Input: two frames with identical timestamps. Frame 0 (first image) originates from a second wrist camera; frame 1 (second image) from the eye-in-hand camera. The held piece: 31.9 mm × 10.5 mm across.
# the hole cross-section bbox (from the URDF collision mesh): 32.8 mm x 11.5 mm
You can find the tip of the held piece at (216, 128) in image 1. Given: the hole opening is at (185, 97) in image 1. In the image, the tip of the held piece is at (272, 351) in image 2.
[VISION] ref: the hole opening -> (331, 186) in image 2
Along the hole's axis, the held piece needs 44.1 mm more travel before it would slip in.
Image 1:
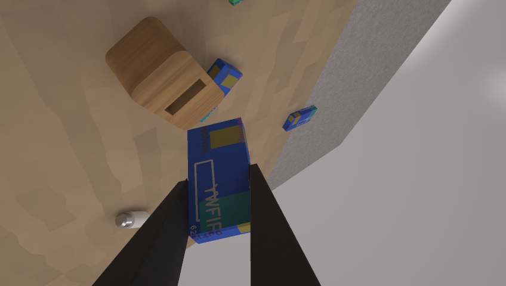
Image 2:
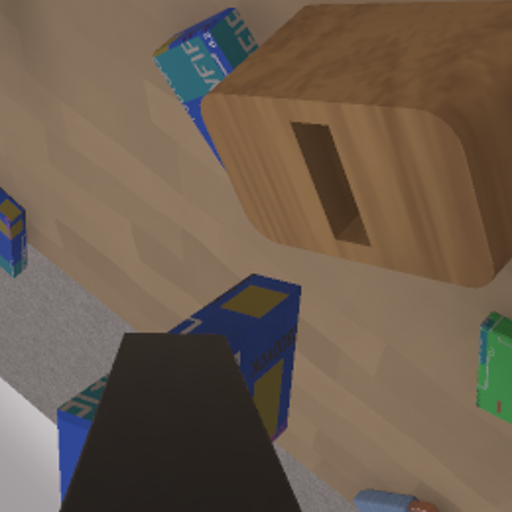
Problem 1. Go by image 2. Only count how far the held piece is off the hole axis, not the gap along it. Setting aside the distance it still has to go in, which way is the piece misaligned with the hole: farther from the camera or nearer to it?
Nearer

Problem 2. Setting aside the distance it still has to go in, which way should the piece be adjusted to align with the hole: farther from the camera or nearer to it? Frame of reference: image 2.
Farther

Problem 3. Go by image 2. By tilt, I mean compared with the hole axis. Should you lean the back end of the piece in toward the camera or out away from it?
away

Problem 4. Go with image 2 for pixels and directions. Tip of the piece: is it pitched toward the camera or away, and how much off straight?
Away, 30°

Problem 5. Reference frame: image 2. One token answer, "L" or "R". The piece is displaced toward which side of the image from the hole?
R

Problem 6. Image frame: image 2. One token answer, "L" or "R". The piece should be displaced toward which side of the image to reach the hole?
L

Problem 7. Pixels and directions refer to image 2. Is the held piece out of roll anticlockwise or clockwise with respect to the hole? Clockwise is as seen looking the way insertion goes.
clockwise

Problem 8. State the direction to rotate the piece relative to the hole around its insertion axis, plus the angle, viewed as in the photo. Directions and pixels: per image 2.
counterclockwise, 13°
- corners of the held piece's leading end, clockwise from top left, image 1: (189, 129), (239, 117), (242, 126), (194, 138)
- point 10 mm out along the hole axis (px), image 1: (193, 106)
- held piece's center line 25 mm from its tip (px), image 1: (219, 162)
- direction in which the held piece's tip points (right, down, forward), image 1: [-0.16, -0.78, 0.61]
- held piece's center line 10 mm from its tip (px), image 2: (249, 370)
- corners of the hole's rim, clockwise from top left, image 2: (289, 121), (328, 125), (371, 247), (335, 239)
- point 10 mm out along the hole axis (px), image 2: (304, 213)
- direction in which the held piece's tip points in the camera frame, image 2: [0.52, -0.45, 0.73]
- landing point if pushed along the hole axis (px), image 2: (402, 215)
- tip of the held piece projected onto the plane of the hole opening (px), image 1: (177, 81)

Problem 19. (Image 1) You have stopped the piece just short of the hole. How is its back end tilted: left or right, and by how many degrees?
Left, 25°

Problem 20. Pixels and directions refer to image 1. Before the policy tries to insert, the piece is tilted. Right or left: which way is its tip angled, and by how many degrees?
Right, 25 degrees
